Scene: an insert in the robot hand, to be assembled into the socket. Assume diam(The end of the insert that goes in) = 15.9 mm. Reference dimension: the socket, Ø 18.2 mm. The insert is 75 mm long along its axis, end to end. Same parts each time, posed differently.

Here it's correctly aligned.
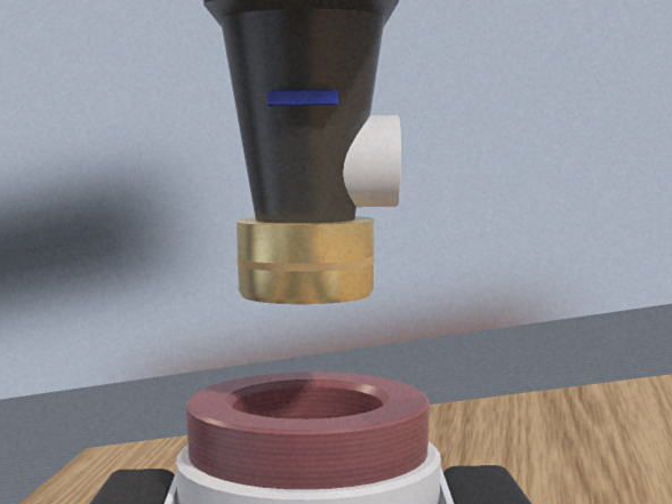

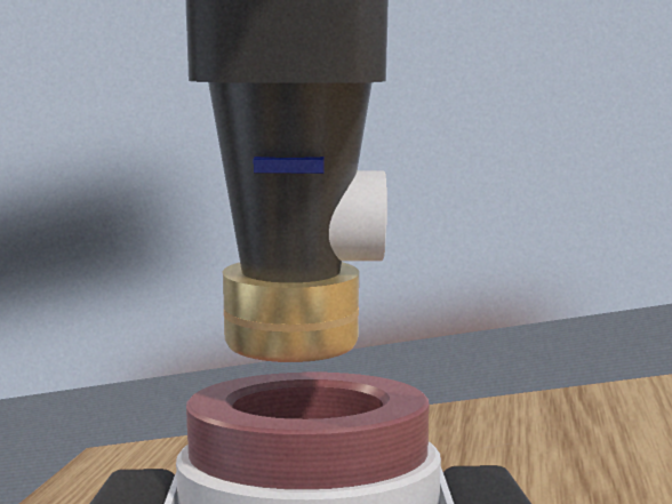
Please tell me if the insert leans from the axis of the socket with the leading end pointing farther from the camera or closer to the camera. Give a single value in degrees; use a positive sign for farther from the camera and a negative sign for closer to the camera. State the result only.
6
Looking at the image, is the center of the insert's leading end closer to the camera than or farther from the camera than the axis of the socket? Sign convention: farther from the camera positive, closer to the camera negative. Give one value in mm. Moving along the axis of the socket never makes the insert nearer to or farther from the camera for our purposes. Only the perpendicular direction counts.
0.3
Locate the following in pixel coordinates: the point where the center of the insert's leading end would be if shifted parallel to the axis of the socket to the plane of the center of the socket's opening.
(292, 397)

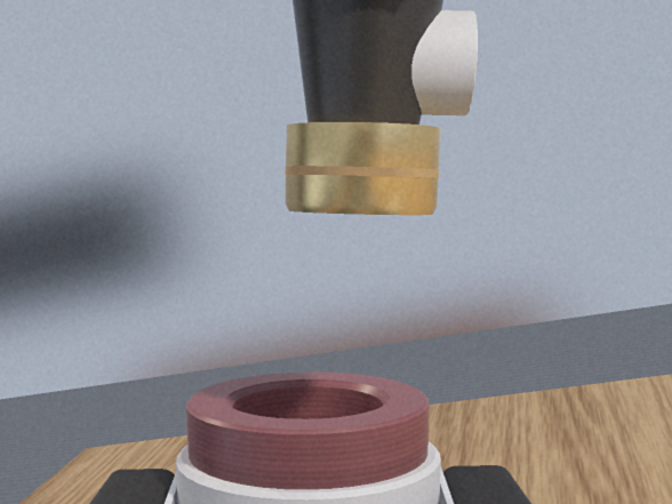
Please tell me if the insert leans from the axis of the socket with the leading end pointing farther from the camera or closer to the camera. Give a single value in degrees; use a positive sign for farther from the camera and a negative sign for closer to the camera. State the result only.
-2
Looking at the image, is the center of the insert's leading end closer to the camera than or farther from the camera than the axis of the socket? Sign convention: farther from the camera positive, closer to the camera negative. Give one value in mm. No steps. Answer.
-10.2
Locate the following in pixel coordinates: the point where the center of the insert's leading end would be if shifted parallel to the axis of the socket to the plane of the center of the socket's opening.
(360, 419)

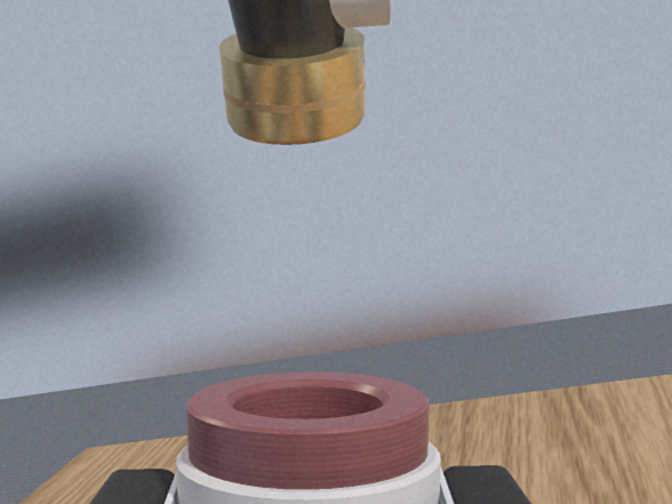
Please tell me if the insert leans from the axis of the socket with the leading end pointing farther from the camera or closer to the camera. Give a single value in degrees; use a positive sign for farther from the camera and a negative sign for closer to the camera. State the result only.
22
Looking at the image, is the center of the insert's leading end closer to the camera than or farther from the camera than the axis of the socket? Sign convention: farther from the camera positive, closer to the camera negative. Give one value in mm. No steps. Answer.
1.8
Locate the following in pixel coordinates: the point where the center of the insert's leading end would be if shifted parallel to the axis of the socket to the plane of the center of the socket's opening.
(300, 394)
